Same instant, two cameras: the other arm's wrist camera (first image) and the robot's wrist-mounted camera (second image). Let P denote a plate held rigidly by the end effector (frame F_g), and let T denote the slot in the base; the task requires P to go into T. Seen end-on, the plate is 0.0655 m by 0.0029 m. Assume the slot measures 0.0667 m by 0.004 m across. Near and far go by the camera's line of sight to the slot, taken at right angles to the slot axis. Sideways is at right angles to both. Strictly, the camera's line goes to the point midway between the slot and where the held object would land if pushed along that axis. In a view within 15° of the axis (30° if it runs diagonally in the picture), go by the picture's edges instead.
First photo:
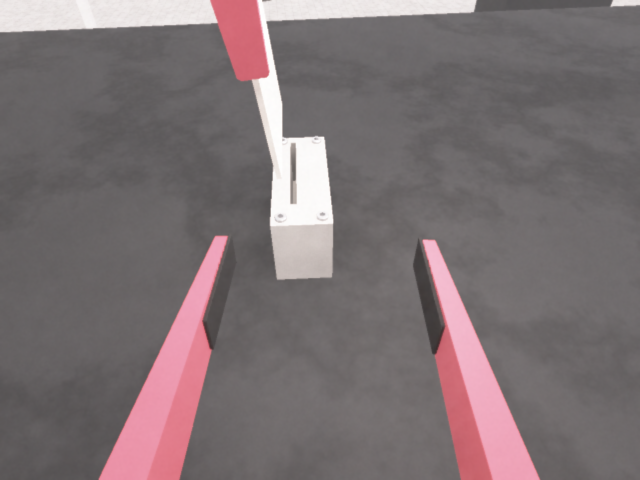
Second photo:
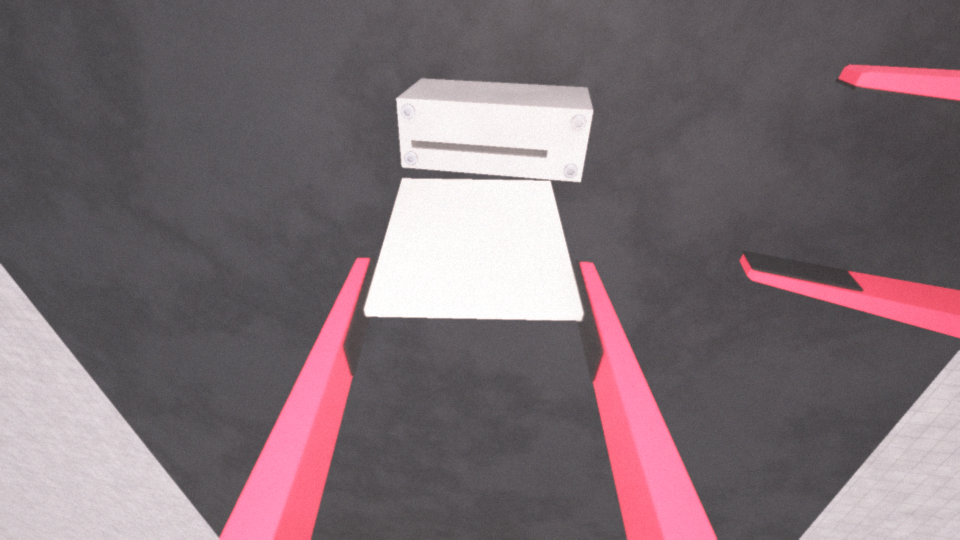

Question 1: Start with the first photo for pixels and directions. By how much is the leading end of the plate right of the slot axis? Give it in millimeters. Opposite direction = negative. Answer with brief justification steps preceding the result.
Leading end at (279, 139), slot at (293, 170)
Gap along the axis ≈ 24.2 mm
Pushed straight in, it lands at (282, 173)
Its miss has a component of 10.8 px left
Scale that way ≈ 1.61 px/mm
Offset = 10.8 / 1.61 = 6.7 mm
So: -6.7

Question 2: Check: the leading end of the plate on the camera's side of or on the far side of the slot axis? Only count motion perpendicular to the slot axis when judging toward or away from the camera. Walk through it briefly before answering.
The first photo: leading end at (279, 139), slot at (293, 170)
The second photo: leading end at (475, 182), slot at (477, 148)
Let g be the gap along the axis, d the offset away from the first photo's camera, and s the offset to the right in the first photo
s ≈ -6.7 mm
In the first photo it looks 18.3 mm out along the axis: 0.82 g + 0.57 d + 0.01 s = 18.3
In the second photo it looks 5.3 mm across the axis (right is positive): -0.91 d - 0.42 s = 5.3
Solving: g = 24.3 mm, d = -2.7 mm
So: Camera's side

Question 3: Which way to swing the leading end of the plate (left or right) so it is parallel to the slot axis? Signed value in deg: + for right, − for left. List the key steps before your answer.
Leading end at (279, 139)
30 mm back along its center line: (269, 93)
If it were straight, that would be at (275, 88)
The difference has a component of 5.8 px left
At about 1.91 px/mm, that's 5.8 / 1.91 = 3.0 mm
Its rear end leans asin(3.0 / 30) = 6° that way, so its leading end points right
So: -6

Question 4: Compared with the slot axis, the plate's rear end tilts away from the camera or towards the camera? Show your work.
If it were straight, the plate would be seen about 60° from end-on
It's seen about 52° from end-on
Its rear end leans 60 - 52 = 8° towards the camera, so its leading end points away from the camera
So: Towards

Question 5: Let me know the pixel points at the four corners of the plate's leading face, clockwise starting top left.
(277, 105), (282, 105), (282, 179), (276, 179)

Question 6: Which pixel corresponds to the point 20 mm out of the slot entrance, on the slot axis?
(291, 142)

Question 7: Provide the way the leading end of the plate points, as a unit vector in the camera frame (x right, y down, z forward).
[0.09, 0.60, 0.80]

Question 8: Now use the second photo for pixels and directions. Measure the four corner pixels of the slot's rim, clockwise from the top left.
(410, 139), (547, 150), (546, 158), (411, 147)

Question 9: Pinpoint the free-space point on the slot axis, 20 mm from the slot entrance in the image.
(470, 164)

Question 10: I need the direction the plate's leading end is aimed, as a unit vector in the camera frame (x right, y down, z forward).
[0.02, -0.64, 0.77]

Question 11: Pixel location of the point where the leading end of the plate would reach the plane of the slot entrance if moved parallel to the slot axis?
(483, 162)
